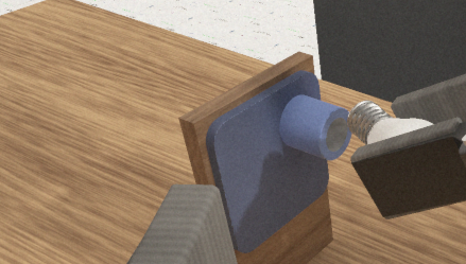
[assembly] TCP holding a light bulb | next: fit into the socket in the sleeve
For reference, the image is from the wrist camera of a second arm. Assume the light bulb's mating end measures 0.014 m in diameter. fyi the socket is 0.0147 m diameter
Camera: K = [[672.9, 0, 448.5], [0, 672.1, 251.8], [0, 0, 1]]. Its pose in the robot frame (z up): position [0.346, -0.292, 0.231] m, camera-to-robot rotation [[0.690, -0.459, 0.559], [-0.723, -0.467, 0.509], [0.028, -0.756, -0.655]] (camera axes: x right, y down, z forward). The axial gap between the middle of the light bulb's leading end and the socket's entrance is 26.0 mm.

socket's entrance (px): [336, 134]
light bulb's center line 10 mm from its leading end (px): [377, 130]
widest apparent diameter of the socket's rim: 35 px
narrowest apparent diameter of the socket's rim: 20 px
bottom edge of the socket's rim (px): [331, 151]
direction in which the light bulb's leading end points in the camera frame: [-0.62, -0.59, 0.51]
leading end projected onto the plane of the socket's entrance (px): [305, 97]
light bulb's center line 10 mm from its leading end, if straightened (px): [384, 123]
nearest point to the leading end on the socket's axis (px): [388, 152]

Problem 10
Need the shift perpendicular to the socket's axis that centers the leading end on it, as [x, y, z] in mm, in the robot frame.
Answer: [15.6, 3.8, -24.3]

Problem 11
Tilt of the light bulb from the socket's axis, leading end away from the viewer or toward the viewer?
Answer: away

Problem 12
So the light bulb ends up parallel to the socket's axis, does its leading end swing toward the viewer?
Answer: yes

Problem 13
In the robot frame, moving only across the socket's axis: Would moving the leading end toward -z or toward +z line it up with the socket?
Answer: -z

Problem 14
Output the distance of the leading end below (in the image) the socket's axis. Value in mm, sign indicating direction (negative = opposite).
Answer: -9.8

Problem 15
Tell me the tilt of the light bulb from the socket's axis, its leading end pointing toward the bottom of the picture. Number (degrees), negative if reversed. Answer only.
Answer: -17.0

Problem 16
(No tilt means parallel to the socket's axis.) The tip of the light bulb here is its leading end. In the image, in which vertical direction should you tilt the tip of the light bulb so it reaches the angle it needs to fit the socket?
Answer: Down

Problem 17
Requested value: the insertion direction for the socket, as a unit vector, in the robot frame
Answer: [-0.24, 0.97, 0.00]

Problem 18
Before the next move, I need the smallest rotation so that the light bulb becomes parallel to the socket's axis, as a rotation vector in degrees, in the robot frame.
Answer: [-6, -1, 21]

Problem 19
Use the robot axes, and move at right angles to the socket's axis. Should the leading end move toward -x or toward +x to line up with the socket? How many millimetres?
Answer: 15.6 mm +x

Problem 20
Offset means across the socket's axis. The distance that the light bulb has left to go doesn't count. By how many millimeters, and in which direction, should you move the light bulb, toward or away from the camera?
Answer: 27.4 mm away from the camera

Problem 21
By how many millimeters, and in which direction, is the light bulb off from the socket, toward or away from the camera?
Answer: 27.4 mm toward the camera
